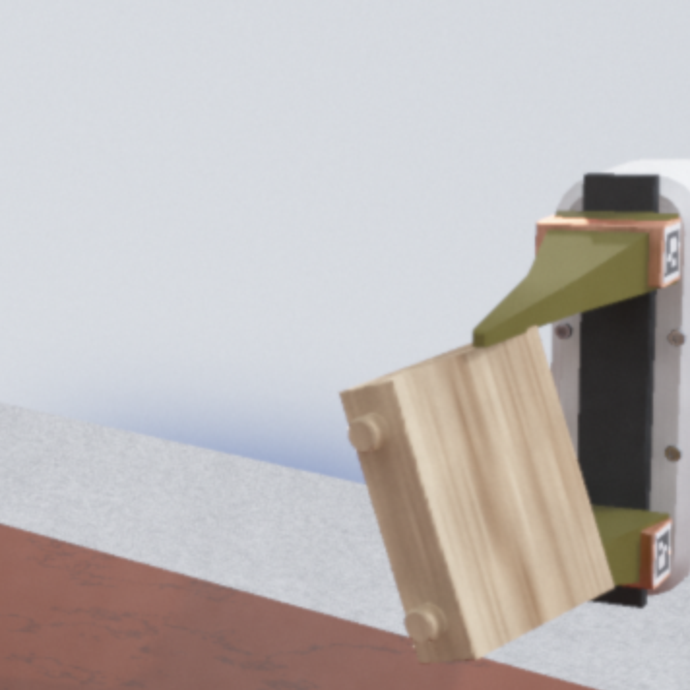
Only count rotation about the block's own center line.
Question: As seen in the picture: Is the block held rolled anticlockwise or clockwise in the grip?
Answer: anticlockwise
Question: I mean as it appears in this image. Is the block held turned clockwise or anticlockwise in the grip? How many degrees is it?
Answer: anticlockwise, 17°
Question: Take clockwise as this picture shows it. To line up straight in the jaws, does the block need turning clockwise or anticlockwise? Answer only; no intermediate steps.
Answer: clockwise
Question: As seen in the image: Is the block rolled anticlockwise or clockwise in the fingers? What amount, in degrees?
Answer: anticlockwise, 17°
